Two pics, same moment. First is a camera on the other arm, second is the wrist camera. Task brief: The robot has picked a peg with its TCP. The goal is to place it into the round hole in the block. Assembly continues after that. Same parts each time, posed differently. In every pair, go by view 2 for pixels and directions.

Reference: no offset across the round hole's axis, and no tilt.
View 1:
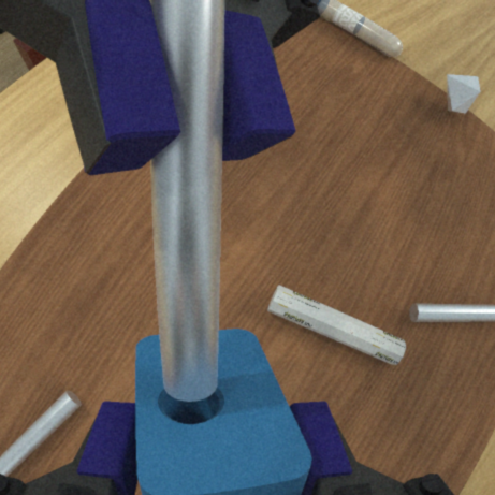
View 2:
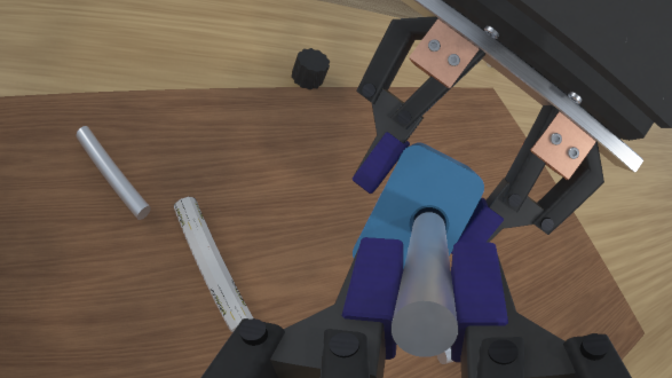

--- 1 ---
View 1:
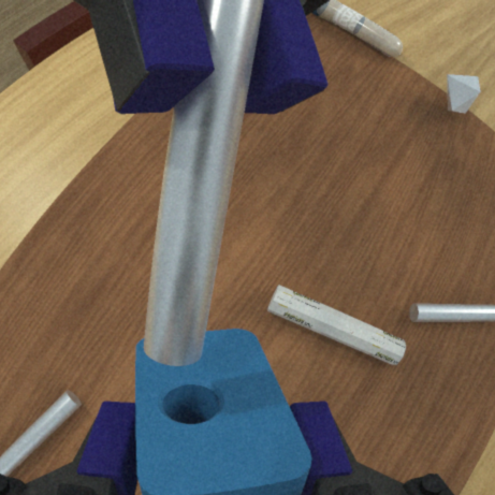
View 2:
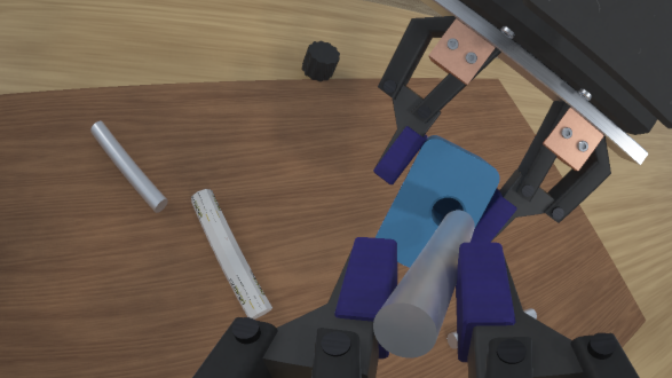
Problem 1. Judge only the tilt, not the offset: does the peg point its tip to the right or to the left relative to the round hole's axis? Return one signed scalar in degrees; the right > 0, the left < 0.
10
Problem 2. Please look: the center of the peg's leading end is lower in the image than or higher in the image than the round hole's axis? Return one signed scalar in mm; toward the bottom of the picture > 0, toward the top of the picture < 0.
0.8
